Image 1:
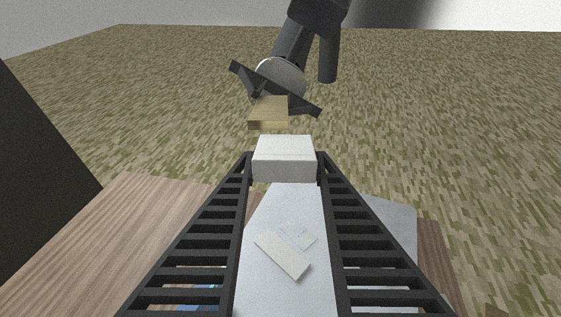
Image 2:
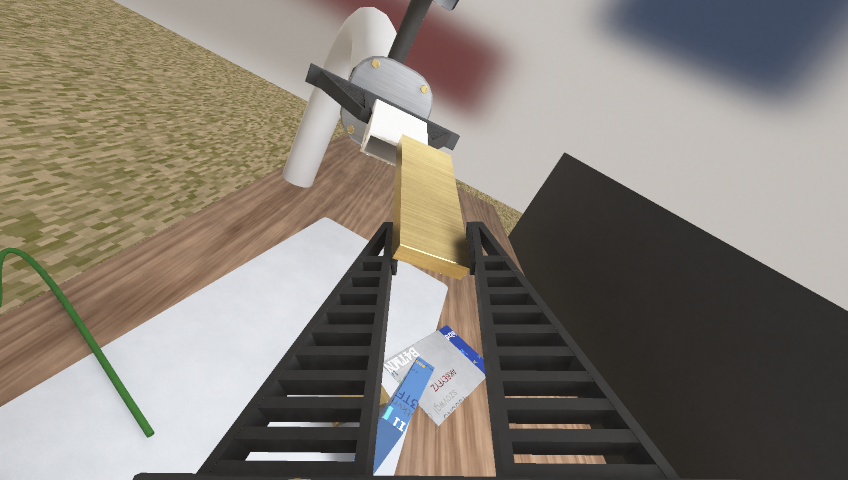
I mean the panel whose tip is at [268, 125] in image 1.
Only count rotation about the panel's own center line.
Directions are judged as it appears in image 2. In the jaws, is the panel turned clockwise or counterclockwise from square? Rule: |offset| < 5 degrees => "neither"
clockwise
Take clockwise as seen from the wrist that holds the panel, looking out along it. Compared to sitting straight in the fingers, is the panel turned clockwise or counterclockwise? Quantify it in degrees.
clockwise, 28.1 degrees
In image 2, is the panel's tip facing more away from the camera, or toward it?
away
